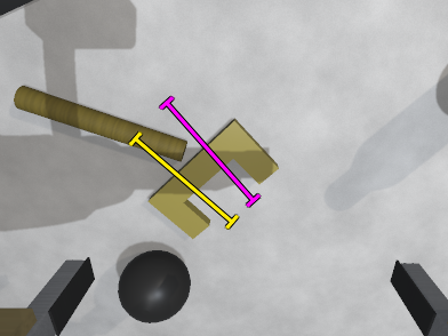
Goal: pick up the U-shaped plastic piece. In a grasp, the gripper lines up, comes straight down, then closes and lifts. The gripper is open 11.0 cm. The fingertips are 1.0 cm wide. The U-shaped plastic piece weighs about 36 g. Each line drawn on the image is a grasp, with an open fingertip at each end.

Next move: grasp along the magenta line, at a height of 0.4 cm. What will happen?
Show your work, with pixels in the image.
Open fingertips: (166, 102) and (253, 200)
Way in: clear.
The fingers overlap it by 0.6 cm from their tips.
Width at the pads: 2.2 cm
Once gripped, the pads press on it head-on.
Weight: about 36 g
Center of mass: (207, 178), 2.1 cm horizontally from the middle of where it's gripped
The pads can hold that.
Answer: It's held firmly, and lifts cleanly.
